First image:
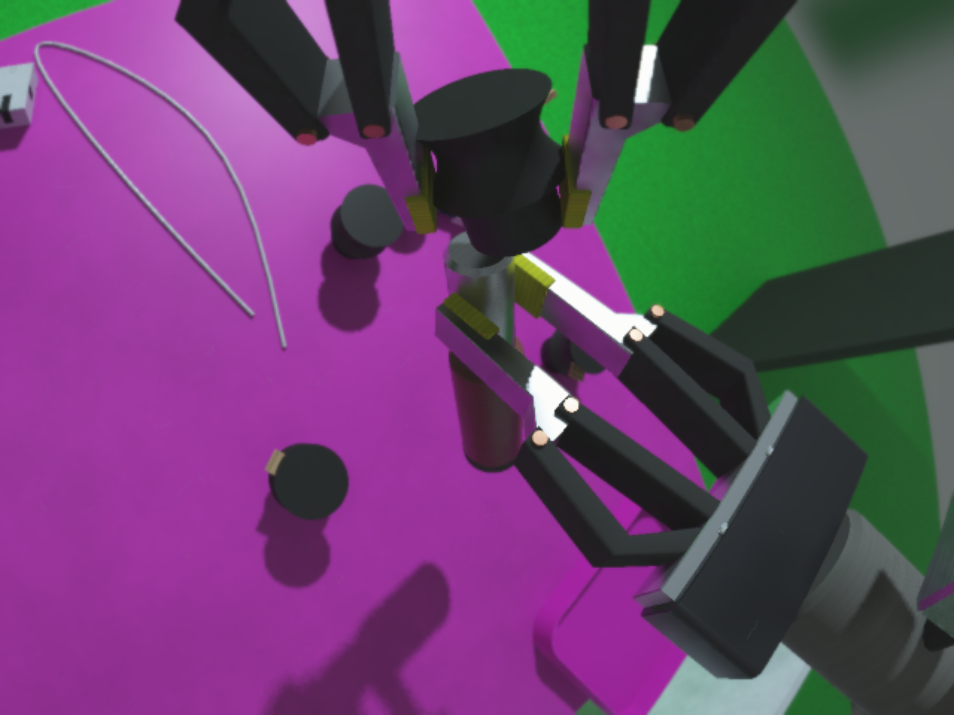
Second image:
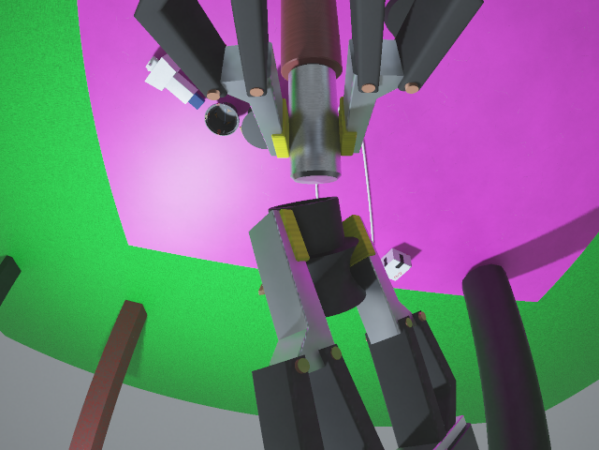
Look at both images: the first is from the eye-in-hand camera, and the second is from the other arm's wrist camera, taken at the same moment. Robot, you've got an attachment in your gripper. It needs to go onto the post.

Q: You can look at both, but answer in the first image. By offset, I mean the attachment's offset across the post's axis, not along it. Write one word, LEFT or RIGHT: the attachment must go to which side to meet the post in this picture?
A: LEFT
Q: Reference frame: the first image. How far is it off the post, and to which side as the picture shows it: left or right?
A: 13 mm to the right
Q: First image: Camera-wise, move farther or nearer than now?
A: Farther
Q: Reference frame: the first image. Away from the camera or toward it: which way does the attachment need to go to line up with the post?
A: away
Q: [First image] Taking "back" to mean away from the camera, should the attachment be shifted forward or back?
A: back
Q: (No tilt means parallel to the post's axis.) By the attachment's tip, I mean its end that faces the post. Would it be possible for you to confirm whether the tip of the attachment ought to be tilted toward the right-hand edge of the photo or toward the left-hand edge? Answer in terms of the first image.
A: It ought to be tilted toward the left-hand edge.
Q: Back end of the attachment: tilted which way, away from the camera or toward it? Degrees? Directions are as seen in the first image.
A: Away from the camera, 2°
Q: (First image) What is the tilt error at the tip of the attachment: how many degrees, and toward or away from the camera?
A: 2° toward the camera
